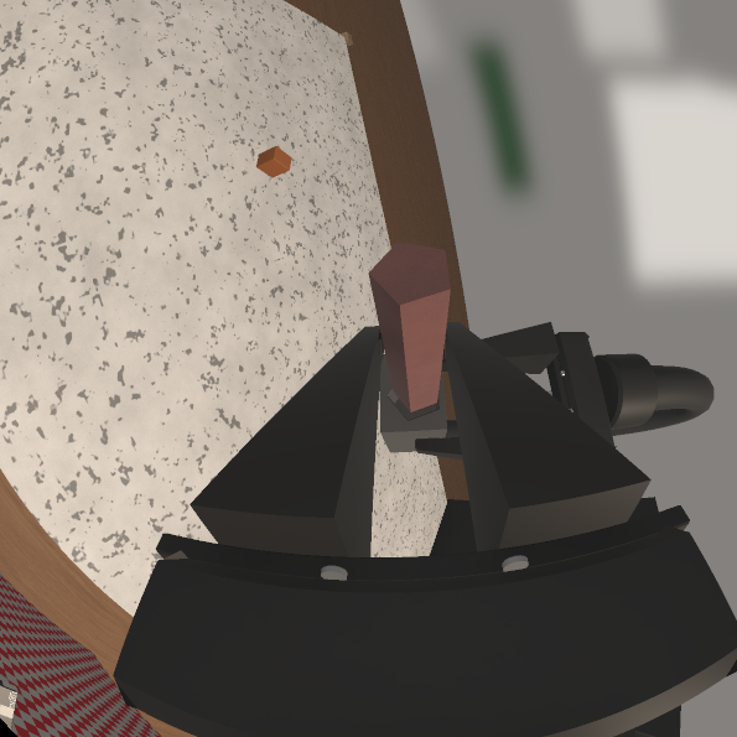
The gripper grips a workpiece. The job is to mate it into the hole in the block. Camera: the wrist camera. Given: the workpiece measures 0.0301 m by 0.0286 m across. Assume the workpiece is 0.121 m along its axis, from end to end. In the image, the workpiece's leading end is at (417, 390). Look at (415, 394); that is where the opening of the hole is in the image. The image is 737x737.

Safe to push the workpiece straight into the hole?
Yes. It's lined up and straight, so slide it straight in.
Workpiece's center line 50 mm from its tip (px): (415, 357)
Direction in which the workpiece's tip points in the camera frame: [0.02, 0.46, 0.89]
